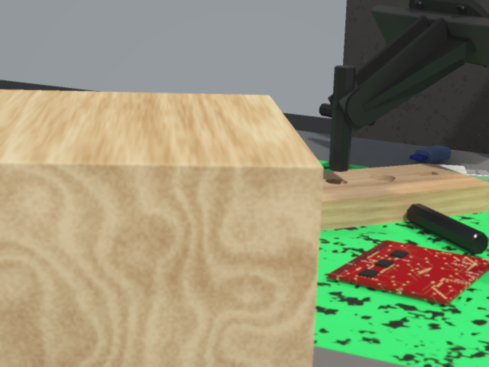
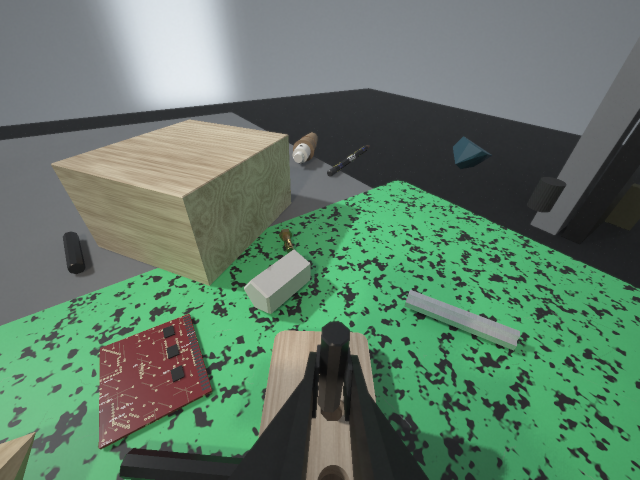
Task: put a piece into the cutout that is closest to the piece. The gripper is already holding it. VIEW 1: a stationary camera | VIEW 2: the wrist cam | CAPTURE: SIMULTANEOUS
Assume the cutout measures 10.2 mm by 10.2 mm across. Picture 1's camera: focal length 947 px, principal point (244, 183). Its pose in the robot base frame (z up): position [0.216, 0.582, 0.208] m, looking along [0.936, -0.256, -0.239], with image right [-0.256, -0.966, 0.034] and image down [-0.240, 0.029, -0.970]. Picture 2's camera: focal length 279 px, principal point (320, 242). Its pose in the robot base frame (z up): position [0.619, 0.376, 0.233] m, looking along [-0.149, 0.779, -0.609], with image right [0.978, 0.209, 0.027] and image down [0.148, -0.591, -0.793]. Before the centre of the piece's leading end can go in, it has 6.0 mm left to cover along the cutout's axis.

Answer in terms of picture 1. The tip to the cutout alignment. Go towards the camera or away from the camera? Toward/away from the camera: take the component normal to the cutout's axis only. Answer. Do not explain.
away

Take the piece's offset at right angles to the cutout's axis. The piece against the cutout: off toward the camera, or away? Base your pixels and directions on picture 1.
toward the camera

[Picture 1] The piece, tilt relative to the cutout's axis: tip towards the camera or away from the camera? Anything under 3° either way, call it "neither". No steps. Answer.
neither

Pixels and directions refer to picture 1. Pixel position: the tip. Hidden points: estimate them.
(339, 169)

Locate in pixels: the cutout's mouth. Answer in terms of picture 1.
(336, 181)

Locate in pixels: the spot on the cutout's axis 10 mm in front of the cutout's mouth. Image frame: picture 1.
(337, 160)

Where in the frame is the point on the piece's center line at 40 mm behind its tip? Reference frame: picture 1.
(344, 83)

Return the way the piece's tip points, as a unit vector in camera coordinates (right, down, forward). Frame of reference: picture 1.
[-0.03, 0.97, 0.24]

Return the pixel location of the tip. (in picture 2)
(328, 401)

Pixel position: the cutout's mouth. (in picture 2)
(332, 407)

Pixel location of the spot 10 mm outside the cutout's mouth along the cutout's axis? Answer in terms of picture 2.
(333, 397)

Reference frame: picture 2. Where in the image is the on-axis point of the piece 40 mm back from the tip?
(334, 346)

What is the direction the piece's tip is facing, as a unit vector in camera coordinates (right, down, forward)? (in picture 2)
[-0.03, 0.79, 0.61]

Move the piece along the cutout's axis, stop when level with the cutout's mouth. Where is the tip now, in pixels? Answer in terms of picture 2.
(328, 407)

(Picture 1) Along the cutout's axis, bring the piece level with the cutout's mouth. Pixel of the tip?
(338, 182)
